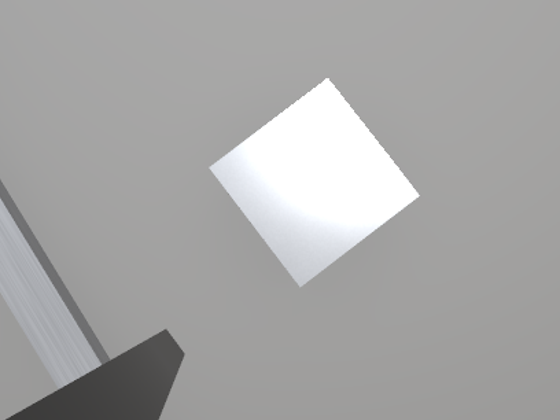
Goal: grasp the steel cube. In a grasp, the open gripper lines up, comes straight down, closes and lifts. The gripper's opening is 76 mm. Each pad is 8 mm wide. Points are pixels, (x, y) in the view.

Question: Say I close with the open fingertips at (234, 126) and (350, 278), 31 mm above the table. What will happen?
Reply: It's held firmly, and lifts cleanly.
